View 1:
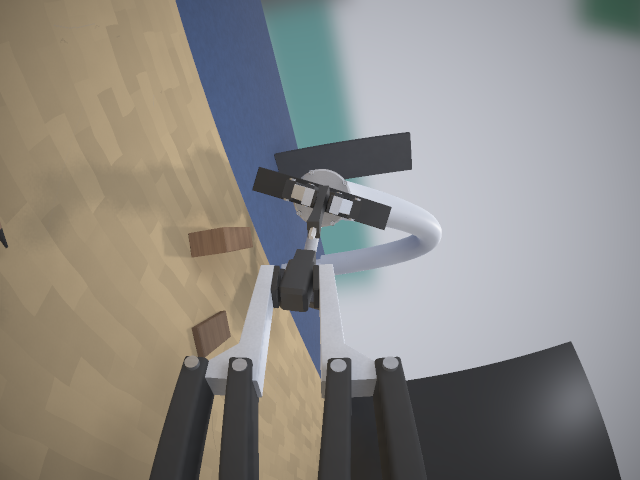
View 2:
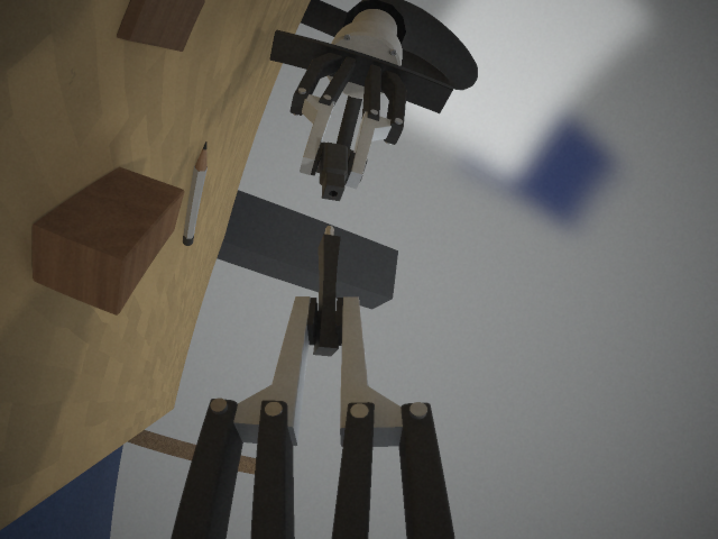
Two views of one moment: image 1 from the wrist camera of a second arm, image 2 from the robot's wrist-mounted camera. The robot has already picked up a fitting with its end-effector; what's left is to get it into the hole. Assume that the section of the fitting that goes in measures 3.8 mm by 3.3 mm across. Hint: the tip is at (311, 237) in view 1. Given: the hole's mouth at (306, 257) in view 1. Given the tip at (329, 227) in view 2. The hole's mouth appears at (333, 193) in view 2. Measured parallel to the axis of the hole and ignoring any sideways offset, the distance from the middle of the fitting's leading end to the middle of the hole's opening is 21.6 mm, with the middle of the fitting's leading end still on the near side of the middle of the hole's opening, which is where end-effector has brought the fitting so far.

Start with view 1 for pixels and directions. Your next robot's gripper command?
Shift the fitting 1.0 mm to the right and 3.6 mm nearer to the camera. Then push it straight in.
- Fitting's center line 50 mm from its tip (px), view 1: (323, 194)
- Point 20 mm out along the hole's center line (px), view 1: (314, 234)
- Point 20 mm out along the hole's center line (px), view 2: (332, 229)
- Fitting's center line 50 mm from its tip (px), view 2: (325, 345)
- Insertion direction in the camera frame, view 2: [-0.04, -0.86, 0.51]
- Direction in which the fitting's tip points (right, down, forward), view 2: [-0.01, -0.87, 0.49]
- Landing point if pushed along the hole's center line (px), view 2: (330, 188)
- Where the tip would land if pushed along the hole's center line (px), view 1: (302, 262)
